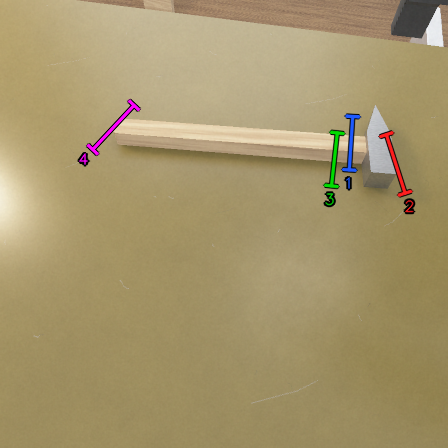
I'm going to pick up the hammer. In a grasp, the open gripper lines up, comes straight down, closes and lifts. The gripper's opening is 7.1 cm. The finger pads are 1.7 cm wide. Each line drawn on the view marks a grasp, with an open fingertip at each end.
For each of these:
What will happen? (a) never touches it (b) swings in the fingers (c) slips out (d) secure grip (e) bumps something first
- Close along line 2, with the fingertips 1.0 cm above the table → e
